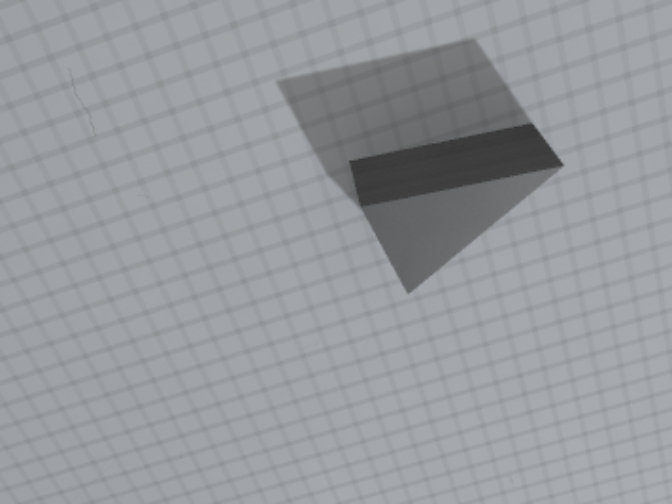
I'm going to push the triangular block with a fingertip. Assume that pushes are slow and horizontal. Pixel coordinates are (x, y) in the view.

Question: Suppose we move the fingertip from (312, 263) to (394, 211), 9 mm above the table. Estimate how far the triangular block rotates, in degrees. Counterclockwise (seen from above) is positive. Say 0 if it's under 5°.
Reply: 0
